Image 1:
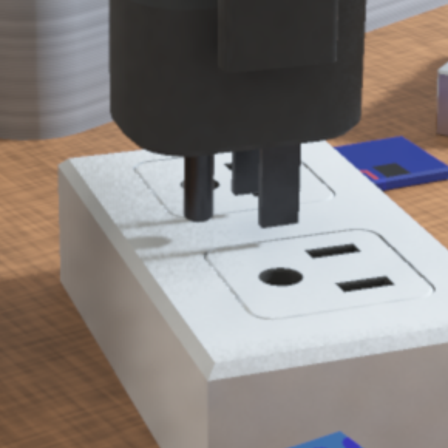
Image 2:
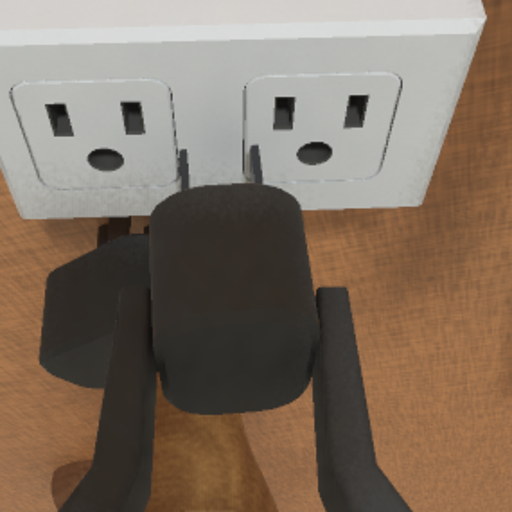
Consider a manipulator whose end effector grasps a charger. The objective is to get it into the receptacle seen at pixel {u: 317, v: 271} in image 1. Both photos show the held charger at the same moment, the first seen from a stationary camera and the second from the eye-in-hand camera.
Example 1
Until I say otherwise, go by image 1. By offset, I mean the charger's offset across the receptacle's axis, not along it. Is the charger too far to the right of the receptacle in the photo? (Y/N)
N
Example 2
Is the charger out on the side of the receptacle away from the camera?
Yes
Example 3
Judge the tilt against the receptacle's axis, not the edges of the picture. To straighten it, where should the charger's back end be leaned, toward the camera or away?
It should be leaned away from the camera.
